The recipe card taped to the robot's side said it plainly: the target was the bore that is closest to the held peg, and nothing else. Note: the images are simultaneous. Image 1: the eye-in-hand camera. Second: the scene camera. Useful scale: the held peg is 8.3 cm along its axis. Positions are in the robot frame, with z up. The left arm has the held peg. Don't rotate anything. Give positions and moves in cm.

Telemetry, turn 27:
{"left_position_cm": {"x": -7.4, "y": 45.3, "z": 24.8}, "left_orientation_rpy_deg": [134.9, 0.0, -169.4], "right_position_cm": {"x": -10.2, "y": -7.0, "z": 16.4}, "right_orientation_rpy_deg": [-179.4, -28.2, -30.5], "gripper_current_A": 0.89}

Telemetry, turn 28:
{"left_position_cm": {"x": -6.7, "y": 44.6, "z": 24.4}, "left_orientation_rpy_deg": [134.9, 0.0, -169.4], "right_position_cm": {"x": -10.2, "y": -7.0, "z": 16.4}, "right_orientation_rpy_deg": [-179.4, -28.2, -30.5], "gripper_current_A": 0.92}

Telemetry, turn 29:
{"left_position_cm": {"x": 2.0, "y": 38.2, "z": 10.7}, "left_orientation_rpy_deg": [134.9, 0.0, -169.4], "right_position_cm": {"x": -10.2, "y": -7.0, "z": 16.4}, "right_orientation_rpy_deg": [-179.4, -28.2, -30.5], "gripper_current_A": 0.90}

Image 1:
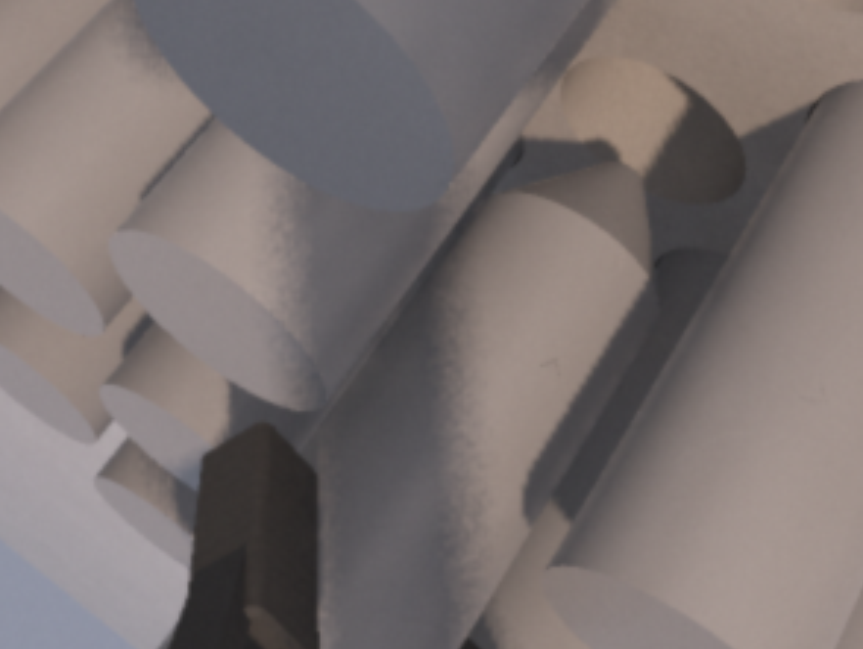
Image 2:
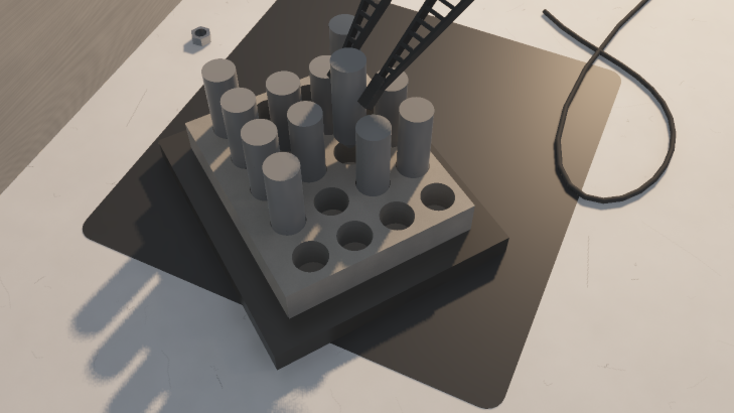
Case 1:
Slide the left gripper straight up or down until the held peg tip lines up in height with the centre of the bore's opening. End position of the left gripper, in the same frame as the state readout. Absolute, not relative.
{"x": 2.0, "y": 38.2, "z": 10.0}
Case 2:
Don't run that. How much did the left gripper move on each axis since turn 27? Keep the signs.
{"x": 9.4, "y": -7.1, "z": -14.1}
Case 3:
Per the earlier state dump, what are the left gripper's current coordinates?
{"x": 2.0, "y": 38.2, "z": 10.7}
